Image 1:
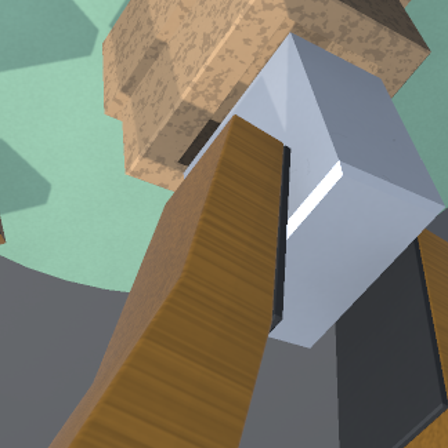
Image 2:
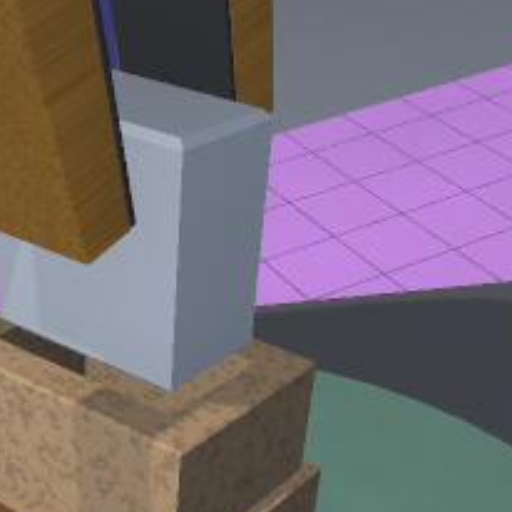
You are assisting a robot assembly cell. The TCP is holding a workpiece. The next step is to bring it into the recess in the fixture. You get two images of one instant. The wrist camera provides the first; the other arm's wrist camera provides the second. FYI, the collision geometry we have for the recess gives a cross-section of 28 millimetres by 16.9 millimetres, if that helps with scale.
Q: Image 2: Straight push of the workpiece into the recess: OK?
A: Yes. It's lined up and straight, so slide it straight in.
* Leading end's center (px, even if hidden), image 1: (280, 122)
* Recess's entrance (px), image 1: (278, 114)
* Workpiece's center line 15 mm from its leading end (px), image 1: (301, 193)
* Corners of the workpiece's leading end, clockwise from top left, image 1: (290, 36), (370, 77), (270, 197), (191, 166)
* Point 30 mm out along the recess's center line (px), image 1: (326, 269)
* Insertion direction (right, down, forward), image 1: [-0.22, -0.58, 0.78]
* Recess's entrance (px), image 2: (124, 349)
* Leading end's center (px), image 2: (123, 335)
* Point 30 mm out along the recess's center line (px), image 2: (128, 95)
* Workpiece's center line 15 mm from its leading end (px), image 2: (125, 216)
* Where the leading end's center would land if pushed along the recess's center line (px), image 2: (123, 349)
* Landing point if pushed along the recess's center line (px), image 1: (277, 114)
